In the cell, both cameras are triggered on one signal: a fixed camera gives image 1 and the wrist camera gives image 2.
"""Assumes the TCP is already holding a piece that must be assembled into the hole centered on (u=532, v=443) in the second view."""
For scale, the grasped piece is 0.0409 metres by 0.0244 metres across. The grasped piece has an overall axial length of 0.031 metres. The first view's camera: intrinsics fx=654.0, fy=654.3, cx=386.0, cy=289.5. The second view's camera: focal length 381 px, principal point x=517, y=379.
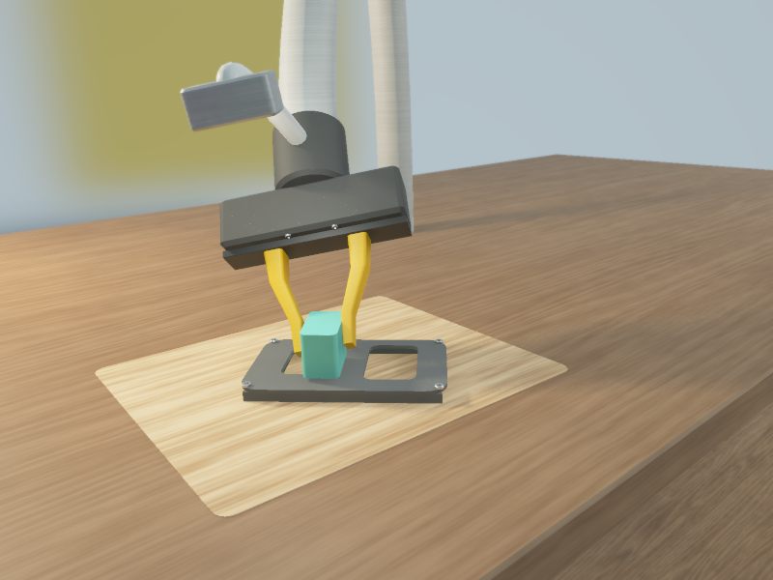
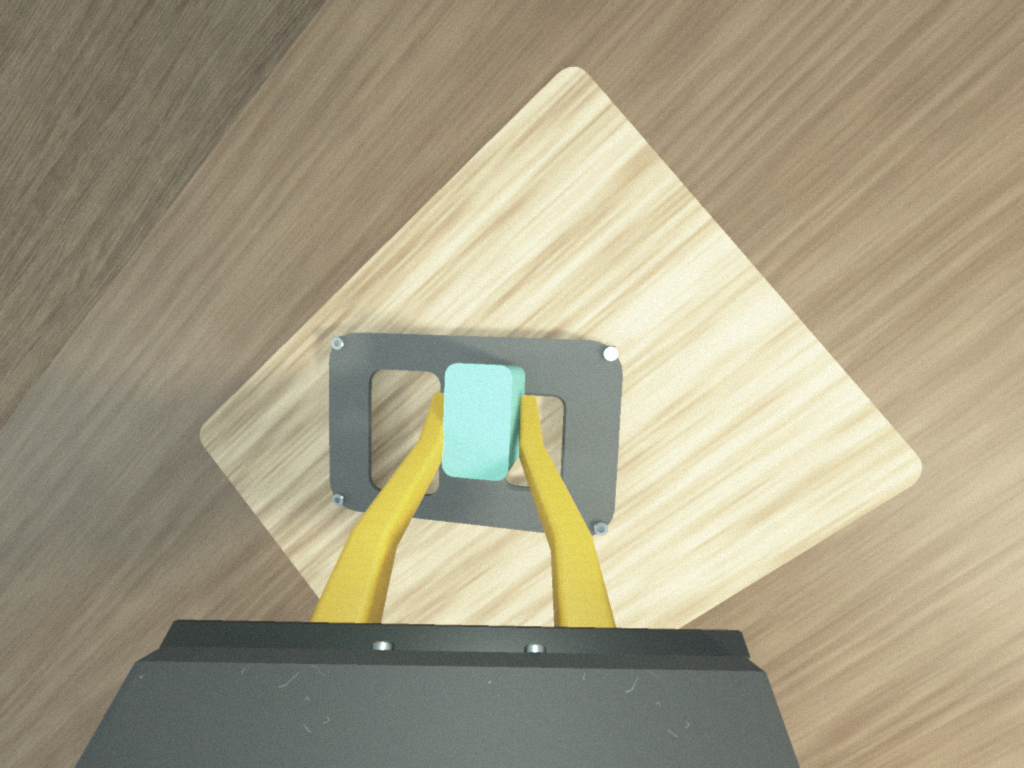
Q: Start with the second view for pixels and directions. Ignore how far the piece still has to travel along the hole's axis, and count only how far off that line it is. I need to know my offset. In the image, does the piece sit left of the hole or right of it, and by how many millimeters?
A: Left of it, 16.0 mm
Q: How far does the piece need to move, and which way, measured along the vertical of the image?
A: 14.2 mm toward the bottom
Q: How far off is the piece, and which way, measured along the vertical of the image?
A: 14.2 mm toward the top
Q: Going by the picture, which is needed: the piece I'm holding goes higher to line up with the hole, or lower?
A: lower
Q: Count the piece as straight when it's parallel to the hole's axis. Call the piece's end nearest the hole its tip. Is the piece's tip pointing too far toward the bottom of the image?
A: Yes
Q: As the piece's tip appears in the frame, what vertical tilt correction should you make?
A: Tip tilted up
